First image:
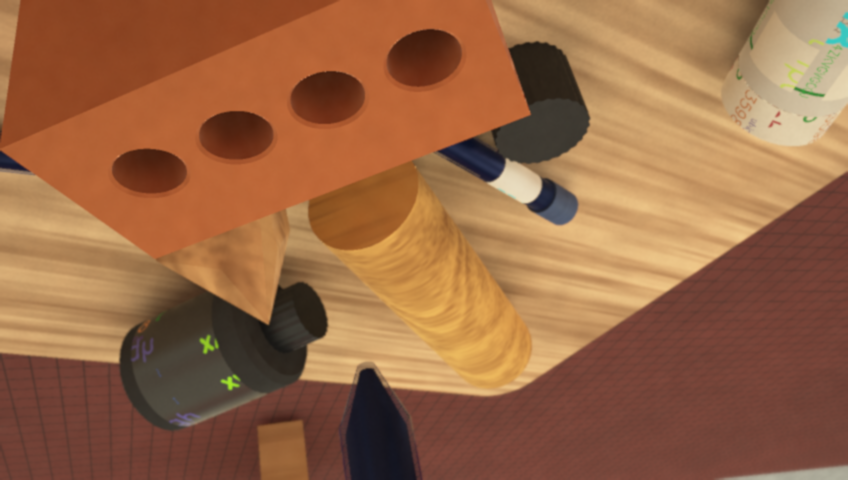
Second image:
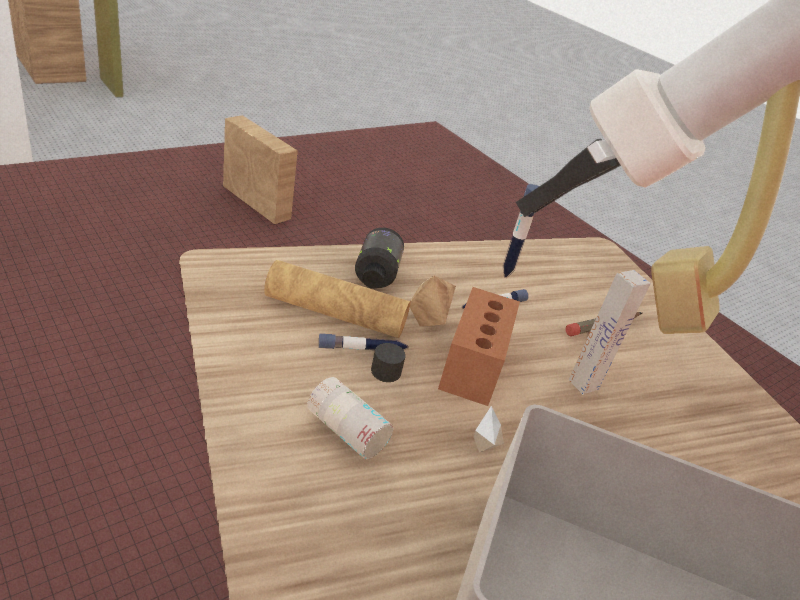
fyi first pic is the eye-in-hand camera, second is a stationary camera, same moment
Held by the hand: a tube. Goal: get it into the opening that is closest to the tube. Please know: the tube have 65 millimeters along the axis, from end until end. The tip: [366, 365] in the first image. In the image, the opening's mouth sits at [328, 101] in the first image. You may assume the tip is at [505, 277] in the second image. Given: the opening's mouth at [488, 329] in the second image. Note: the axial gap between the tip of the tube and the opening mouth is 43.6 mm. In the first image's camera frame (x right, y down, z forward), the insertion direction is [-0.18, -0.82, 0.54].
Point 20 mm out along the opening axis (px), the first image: [345, 207]
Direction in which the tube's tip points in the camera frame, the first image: [-0.18, -0.82, 0.54]
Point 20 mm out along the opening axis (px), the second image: [495, 306]
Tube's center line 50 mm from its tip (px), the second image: [527, 210]
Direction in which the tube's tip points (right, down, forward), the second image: [-0.18, 0.79, 0.58]
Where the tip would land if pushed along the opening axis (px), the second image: [488, 328]
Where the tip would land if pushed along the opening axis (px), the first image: [325, 103]
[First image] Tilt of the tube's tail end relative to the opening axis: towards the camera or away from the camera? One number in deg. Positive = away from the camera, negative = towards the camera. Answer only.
0
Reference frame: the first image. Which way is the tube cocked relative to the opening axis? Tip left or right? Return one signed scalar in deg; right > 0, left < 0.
0
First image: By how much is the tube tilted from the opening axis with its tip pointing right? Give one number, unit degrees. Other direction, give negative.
0
